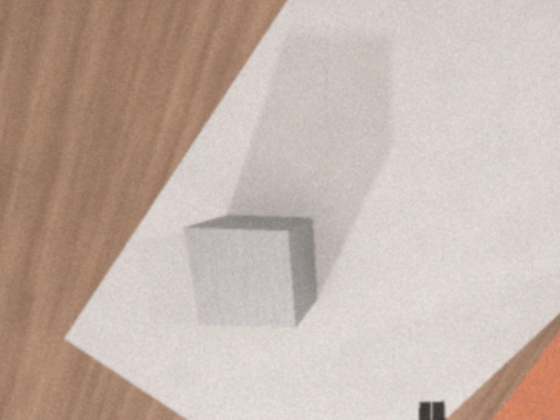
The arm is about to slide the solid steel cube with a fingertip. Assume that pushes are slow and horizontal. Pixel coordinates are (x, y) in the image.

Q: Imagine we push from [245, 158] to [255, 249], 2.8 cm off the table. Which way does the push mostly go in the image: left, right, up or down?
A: down

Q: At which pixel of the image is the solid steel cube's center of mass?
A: [259, 268]

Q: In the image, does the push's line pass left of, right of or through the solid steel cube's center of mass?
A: Through it

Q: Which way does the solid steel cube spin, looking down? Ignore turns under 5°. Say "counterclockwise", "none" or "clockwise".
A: none
